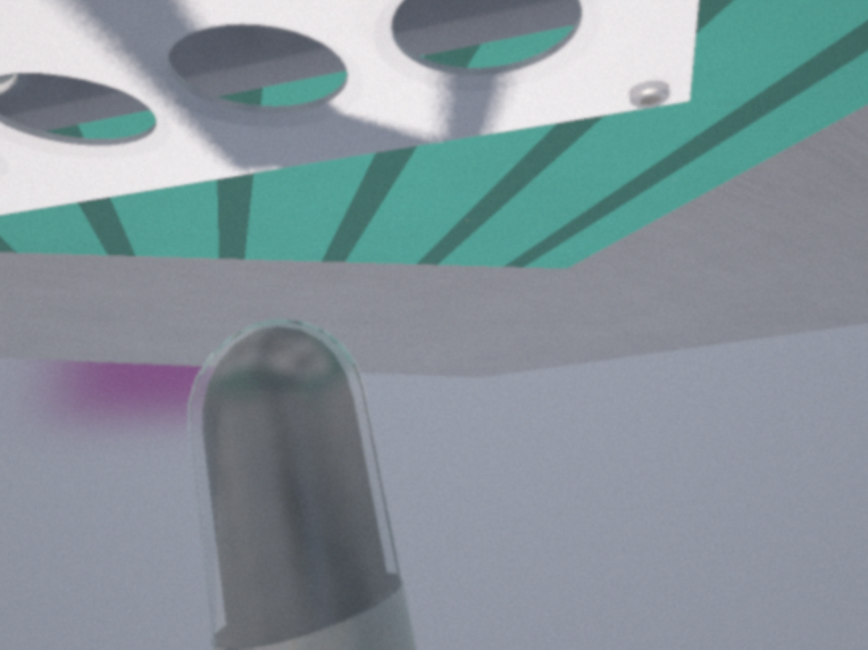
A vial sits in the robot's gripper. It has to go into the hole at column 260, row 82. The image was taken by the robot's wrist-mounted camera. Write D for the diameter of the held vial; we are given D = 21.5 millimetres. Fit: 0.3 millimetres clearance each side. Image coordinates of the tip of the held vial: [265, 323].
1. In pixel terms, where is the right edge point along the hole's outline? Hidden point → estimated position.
[347, 89]
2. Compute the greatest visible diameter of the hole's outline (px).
182 px
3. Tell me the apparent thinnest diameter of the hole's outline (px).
86 px
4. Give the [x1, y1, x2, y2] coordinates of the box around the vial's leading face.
[249, 319, 282, 327]
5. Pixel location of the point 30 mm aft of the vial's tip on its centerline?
[306, 582]
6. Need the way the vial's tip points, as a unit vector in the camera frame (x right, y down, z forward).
[-0.24, -0.92, 0.31]
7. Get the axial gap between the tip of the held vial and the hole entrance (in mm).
28.0 mm
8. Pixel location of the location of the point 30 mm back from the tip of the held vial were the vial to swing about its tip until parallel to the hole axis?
[251, 595]
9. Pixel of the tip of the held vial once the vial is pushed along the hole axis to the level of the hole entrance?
[276, 127]
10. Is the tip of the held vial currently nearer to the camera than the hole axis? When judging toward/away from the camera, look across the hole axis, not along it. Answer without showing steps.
No
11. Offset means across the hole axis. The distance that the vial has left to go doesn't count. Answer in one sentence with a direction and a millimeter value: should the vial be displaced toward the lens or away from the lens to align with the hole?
It should be displaced 12.8 mm toward the lens.
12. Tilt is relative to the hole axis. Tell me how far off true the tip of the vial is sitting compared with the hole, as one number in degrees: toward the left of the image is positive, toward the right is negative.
11.7°
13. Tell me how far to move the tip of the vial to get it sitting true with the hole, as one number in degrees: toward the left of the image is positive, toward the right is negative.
-11.7°
